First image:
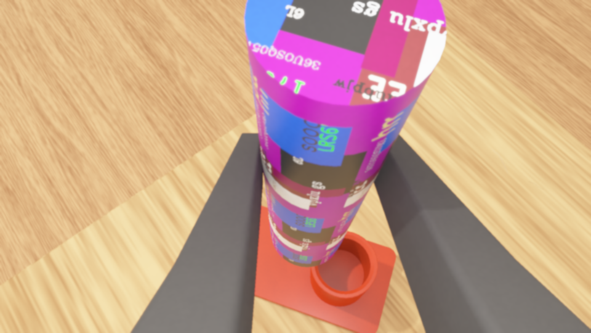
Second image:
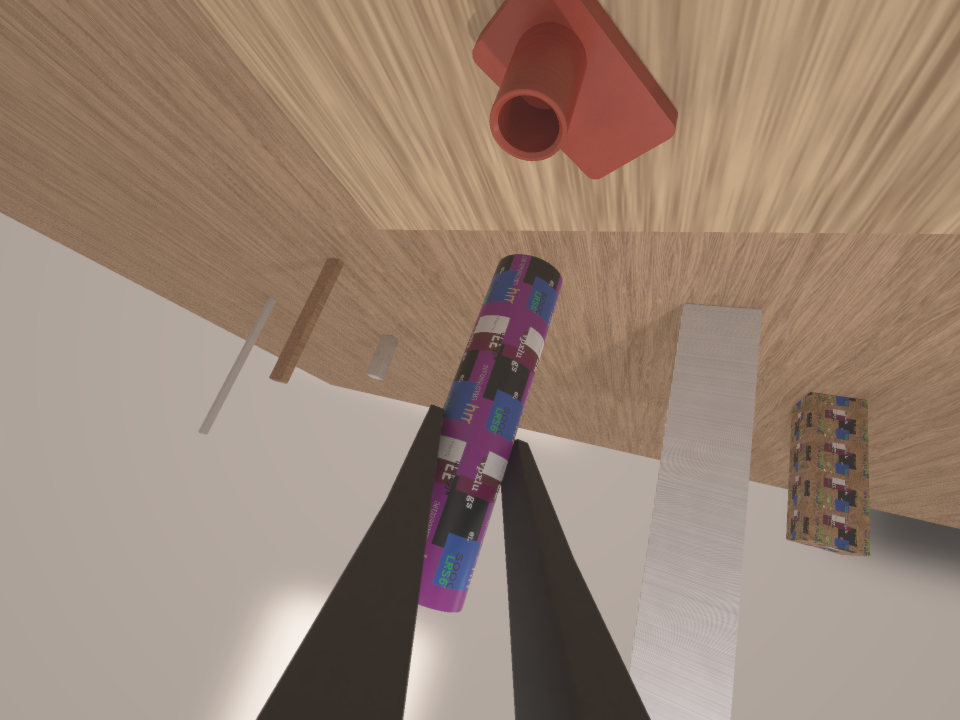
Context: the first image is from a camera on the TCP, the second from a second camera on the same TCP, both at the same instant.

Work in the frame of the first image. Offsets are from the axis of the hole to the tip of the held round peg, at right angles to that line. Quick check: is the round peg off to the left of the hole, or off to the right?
It's off to the left.

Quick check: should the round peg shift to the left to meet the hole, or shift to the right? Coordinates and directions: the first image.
It should shift to the right.

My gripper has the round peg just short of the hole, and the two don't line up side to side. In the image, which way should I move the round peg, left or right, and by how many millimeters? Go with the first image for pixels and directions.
Right, 22.7 mm

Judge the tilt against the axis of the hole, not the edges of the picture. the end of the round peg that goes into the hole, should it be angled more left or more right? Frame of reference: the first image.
right

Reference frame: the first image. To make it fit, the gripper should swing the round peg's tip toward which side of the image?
Right

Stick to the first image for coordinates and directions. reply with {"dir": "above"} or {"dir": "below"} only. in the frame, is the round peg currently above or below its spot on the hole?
{"dir": "below"}
